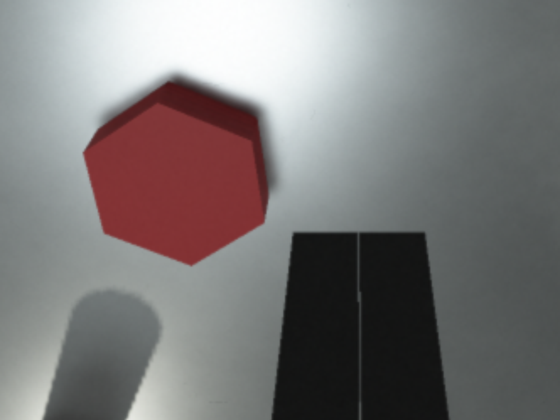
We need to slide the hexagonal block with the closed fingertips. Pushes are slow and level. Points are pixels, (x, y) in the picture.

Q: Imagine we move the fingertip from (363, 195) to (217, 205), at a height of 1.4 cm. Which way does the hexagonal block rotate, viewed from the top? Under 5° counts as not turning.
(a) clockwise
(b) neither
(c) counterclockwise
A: a
